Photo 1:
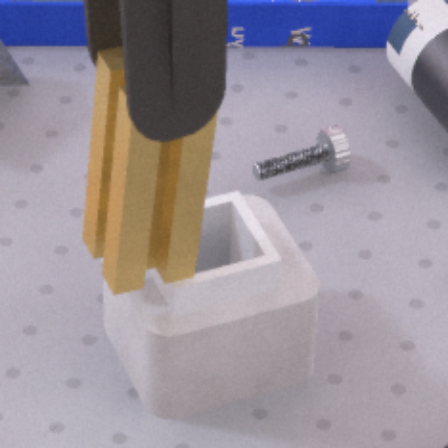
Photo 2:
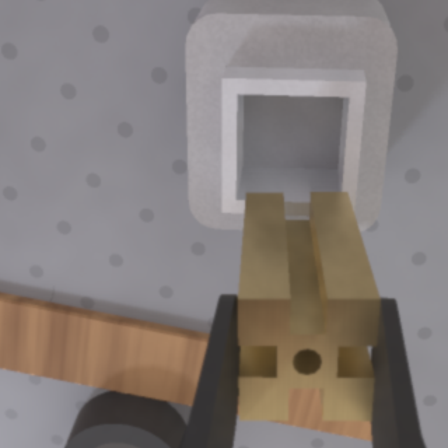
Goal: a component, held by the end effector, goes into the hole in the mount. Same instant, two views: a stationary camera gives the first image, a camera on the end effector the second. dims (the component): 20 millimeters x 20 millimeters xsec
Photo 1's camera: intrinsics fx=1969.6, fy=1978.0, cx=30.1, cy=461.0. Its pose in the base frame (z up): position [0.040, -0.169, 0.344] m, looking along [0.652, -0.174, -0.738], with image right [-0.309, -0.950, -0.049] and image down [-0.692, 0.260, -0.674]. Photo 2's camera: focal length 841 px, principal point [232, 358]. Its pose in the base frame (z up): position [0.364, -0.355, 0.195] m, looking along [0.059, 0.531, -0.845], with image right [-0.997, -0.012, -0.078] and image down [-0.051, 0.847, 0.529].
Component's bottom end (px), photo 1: [137, 257]
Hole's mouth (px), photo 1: [207, 238]
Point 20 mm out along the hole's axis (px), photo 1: [208, 171]
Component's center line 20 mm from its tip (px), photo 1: [145, 191]
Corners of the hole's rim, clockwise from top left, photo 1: [150, 221], [231, 200], [265, 255], [182, 277]
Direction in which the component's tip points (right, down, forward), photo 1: [-0.04, 0.66, 0.75]
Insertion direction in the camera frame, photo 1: [0.05, 0.67, 0.74]
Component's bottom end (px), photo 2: [295, 240]
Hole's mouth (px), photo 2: [290, 150]
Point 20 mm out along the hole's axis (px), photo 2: [288, 187]
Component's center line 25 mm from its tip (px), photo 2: [300, 287]
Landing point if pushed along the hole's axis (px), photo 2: [295, 237]
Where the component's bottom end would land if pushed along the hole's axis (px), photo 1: [137, 262]
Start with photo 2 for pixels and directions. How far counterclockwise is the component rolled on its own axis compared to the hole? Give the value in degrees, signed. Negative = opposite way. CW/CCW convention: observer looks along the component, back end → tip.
2
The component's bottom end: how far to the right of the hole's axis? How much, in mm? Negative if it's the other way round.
2
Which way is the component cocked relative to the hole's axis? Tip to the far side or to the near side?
Far side
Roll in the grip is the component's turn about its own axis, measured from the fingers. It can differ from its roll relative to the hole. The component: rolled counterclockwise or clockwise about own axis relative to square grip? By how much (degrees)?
0 degrees
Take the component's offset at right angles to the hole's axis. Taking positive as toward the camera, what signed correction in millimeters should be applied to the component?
+18 mm
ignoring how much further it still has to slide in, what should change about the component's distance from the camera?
make it closer
